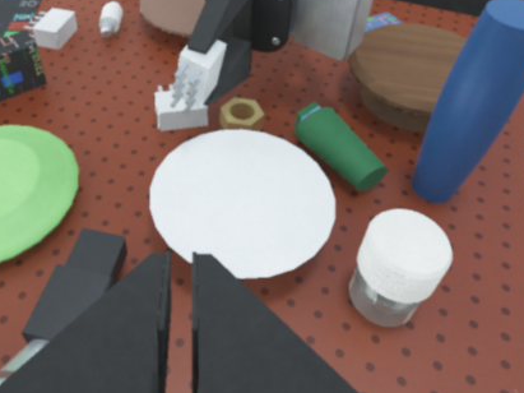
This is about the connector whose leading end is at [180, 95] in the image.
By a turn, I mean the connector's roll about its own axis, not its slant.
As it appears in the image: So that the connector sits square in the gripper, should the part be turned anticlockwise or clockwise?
anticlockwise

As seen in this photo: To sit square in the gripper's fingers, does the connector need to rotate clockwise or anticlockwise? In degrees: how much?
12° anticlockwise

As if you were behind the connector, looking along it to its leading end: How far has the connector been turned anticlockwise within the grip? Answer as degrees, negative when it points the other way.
12

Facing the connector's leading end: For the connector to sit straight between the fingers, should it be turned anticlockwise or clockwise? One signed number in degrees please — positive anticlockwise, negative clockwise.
12
